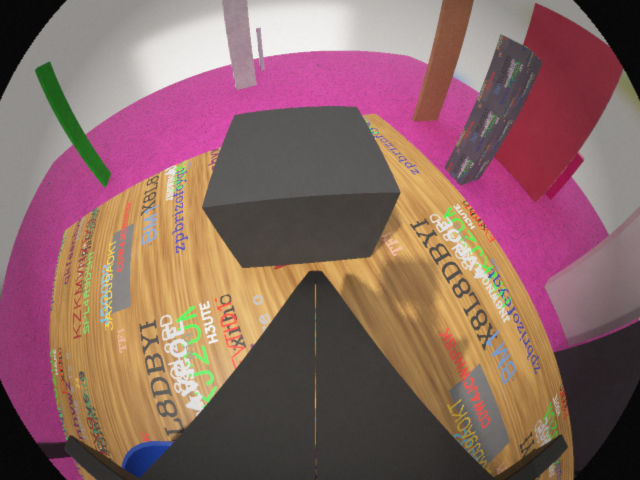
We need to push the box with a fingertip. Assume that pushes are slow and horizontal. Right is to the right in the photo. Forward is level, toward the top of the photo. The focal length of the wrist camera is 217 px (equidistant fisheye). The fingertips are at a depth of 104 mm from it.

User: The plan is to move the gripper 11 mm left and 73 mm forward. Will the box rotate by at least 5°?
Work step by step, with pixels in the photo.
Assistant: The push goes from [315, 275] to [300, 172].
In the photo, it goes mostly up.
The center of mass is at [299, 180]. Projected to the push's height, it's at [298, 158].
The push's line passes through the center of mass.
Pushing up, through the center of mass, slides it with almost no turn.
Answer: No
